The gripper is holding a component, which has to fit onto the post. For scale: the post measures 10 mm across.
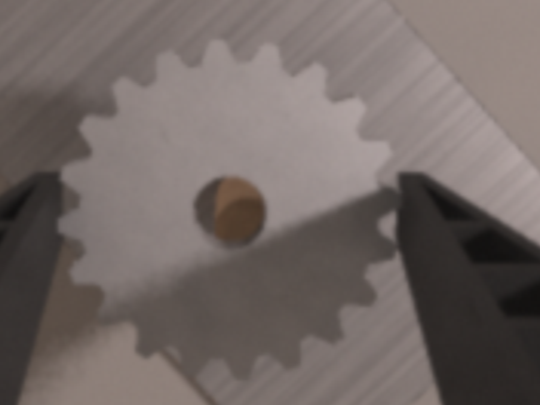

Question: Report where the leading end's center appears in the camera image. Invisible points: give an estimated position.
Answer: (229, 205)
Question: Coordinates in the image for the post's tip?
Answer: (247, 232)
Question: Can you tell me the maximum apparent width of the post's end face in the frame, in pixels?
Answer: 44 px
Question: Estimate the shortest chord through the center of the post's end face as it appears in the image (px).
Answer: 44 px
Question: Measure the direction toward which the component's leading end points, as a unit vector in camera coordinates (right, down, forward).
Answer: [0.00, -0.12, 0.99]
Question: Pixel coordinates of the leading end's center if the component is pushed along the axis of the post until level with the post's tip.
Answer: (229, 204)
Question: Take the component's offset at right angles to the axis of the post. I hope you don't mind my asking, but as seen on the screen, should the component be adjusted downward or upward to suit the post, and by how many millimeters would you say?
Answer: Downward, 4.1 mm
